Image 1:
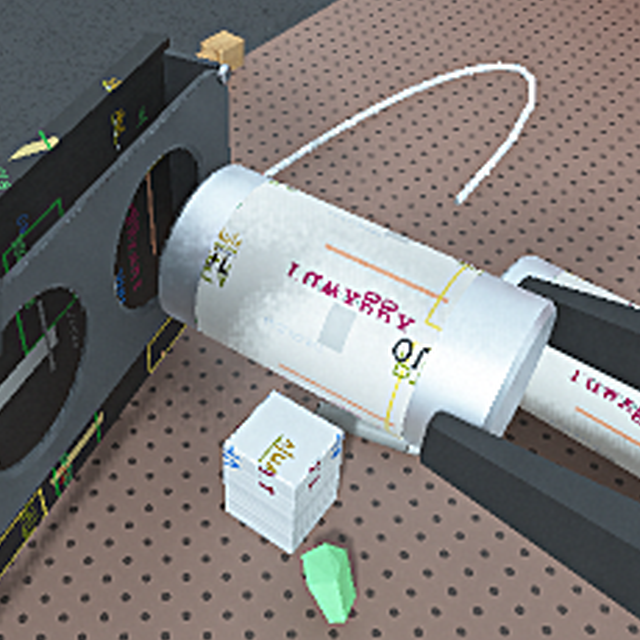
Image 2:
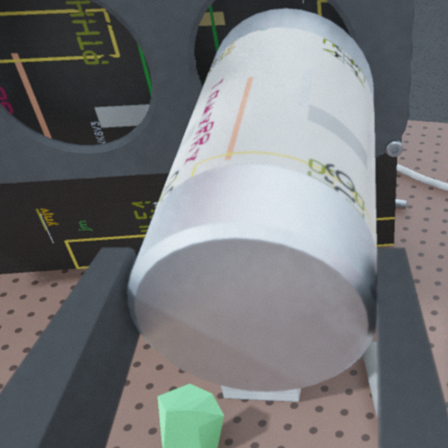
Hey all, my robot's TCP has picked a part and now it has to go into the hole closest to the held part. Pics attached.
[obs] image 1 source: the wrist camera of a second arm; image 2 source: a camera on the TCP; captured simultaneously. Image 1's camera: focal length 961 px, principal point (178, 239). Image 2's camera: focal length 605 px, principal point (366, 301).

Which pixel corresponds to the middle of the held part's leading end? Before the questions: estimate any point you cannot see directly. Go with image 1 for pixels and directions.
(202, 239)
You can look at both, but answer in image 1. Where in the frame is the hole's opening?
(163, 231)
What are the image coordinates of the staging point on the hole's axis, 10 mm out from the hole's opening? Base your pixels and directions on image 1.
(189, 240)
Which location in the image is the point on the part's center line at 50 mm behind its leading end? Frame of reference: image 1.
(336, 304)
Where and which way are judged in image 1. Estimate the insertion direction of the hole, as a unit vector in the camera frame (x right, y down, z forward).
[-0.87, -0.30, 0.39]
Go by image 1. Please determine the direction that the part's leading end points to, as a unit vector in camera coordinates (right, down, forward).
[-0.81, -0.40, 0.43]
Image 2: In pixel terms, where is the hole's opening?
(275, 65)
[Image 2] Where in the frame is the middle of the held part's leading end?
(293, 89)
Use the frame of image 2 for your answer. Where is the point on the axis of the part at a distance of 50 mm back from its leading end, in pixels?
(279, 173)
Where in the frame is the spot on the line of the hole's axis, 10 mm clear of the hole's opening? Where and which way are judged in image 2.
(276, 77)
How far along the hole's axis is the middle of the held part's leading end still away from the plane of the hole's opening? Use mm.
11.6 mm
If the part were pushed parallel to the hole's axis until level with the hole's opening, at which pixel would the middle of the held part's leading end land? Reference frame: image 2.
(293, 74)
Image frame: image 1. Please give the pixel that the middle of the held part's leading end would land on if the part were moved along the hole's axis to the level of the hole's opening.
(172, 229)
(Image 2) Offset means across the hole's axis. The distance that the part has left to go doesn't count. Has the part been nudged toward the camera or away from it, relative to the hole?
Away from it
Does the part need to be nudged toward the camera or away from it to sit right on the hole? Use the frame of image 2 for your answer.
Toward it
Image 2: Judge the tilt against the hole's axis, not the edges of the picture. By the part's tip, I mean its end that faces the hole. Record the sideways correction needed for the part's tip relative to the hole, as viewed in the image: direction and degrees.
Left, 6°
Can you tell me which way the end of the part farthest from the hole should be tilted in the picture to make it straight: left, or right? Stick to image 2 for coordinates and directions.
Right
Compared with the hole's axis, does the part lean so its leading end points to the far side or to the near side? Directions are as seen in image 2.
near side
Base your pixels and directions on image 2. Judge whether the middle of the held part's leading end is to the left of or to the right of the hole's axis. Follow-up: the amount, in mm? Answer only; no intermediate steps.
right, 5.9 mm
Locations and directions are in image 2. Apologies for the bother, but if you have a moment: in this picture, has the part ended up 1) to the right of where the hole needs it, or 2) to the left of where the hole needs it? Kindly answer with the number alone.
1
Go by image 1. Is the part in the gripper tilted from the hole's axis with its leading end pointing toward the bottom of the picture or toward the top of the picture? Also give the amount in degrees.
up, 6°
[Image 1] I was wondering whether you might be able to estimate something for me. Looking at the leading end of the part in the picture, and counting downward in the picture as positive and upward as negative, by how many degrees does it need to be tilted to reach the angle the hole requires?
+6°
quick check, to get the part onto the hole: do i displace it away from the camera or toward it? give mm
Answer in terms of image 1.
toward the camera, 6.6 mm
